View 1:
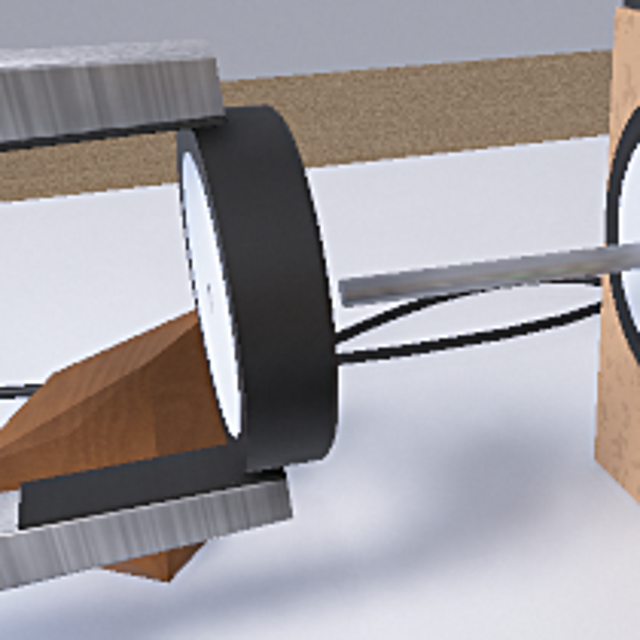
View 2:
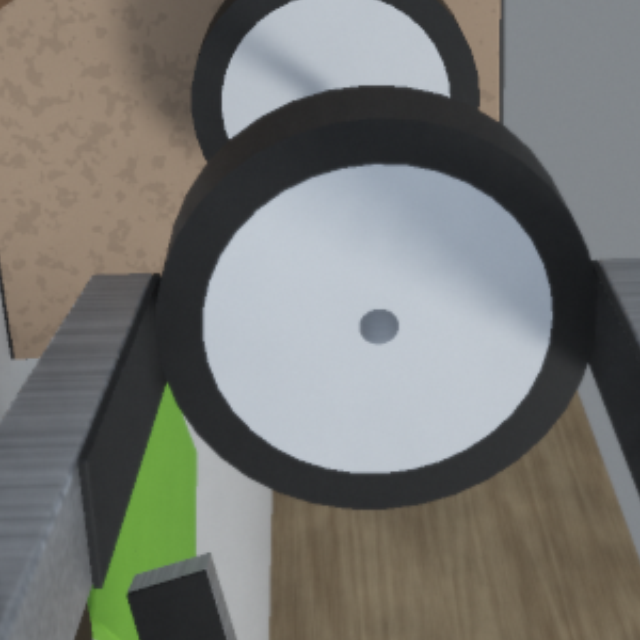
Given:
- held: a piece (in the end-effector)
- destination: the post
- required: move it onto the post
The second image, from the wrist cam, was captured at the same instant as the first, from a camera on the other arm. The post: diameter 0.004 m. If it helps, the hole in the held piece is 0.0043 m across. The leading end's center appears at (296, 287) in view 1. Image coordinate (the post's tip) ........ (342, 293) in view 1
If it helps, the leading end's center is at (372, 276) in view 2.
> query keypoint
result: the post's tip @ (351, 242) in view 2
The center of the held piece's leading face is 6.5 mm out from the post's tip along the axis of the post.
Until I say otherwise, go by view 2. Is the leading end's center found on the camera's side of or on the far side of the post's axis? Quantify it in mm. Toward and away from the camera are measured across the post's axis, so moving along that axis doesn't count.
1.4 mm to the far side

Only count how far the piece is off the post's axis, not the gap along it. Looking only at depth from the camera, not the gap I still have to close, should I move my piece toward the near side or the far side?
Toward the near side.

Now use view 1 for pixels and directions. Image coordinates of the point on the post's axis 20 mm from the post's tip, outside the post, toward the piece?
(195, 312)

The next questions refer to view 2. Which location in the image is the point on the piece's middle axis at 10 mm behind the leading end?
(378, 319)

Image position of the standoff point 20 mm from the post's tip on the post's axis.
(360, 327)

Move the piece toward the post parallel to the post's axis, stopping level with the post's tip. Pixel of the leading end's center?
(368, 251)

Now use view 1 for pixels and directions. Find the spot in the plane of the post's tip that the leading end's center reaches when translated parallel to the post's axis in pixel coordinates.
(343, 282)
